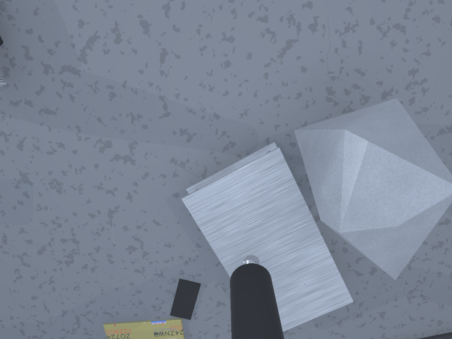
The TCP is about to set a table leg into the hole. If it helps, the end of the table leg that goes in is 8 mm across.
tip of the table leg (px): (248, 265)
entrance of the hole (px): (251, 262)
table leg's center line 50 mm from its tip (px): (255, 318)
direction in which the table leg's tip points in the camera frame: [-0.01, -0.31, 0.95]
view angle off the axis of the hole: 29.7 deg
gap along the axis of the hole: 2.9 mm
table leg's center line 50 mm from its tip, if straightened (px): (254, 322)
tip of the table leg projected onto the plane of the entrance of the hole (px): (248, 262)
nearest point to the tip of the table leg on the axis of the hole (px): (251, 264)

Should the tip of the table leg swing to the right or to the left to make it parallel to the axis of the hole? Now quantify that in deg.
right, 0.5 deg

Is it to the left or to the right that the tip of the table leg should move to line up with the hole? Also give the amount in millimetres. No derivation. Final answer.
right, 1.8 mm

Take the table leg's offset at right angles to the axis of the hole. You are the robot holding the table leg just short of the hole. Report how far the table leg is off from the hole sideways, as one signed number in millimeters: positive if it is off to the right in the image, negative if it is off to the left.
-1.8 mm

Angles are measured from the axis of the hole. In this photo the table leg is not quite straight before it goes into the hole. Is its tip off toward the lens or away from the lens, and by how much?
Away from the lens, 2.2°
